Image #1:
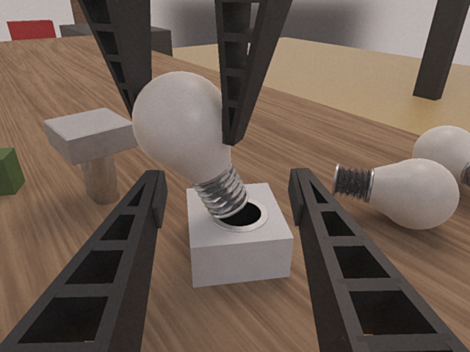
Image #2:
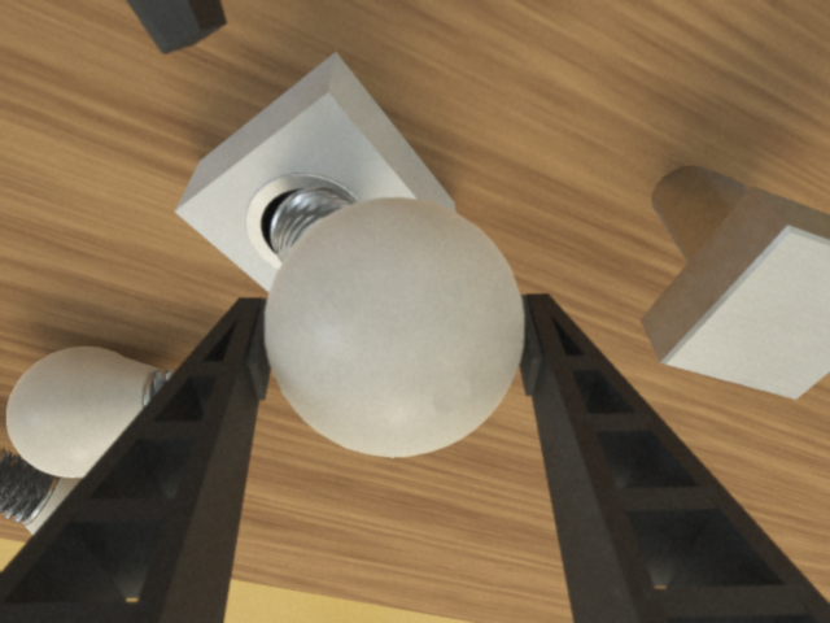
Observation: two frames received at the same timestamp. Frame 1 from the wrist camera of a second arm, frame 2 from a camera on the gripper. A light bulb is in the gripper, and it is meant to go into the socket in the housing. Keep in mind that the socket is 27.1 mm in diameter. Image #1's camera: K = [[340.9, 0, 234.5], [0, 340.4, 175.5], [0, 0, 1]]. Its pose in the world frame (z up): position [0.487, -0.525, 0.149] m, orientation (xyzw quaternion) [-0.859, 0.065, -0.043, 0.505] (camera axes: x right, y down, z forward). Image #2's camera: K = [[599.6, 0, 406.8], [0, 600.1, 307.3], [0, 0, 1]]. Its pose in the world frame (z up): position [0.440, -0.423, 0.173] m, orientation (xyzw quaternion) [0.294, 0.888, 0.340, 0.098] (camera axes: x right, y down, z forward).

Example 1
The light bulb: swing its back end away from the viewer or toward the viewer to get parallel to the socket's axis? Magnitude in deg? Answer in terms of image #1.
away, 2 degrees
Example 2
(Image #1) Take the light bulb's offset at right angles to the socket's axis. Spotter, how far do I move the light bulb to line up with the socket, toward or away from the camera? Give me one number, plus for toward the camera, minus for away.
-2.9 mm
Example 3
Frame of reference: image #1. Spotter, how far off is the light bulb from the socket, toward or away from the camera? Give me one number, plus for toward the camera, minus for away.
+2.9 mm
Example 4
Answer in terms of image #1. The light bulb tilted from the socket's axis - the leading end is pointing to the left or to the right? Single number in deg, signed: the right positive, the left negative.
+25
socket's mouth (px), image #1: (239, 212)
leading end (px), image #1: (229, 204)
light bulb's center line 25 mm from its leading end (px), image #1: (210, 170)
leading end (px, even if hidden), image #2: (316, 230)
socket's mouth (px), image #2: (308, 230)
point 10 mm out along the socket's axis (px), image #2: (304, 250)
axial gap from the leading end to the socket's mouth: 8.1 mm
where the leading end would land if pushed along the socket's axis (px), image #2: (319, 214)
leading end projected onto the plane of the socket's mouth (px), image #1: (229, 215)
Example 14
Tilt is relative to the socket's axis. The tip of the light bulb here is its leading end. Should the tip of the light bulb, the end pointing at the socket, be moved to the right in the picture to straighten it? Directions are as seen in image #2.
Yes
